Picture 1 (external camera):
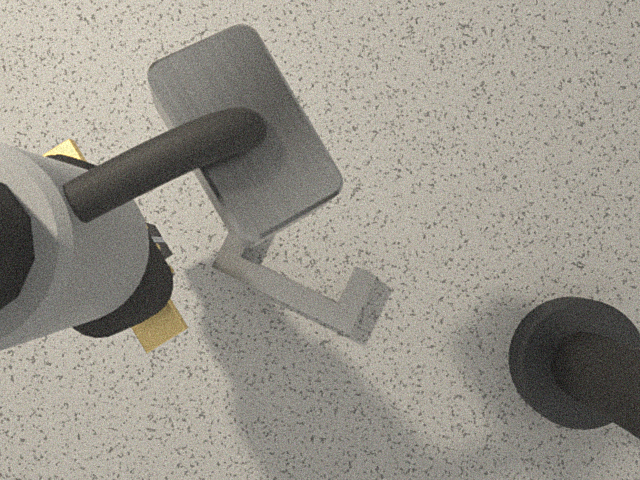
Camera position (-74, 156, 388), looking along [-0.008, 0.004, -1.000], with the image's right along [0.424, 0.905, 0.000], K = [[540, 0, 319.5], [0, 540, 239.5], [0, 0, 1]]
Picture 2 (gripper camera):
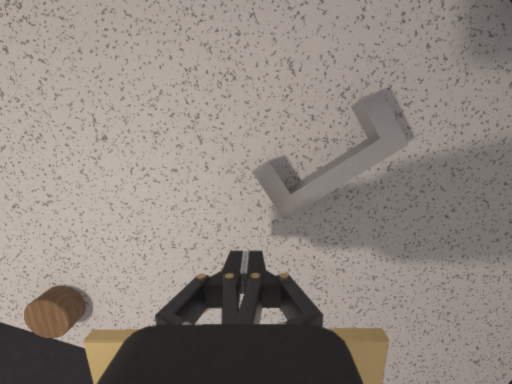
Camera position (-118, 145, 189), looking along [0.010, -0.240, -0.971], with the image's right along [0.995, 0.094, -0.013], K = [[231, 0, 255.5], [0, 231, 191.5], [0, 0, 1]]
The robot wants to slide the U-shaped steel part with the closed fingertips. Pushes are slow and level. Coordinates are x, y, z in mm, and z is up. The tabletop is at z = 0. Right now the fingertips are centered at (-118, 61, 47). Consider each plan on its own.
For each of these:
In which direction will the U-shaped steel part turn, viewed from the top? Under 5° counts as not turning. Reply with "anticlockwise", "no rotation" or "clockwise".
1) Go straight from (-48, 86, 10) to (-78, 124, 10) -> clockwise
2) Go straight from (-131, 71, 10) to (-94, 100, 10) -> no rotation
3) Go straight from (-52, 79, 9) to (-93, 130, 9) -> clockwise
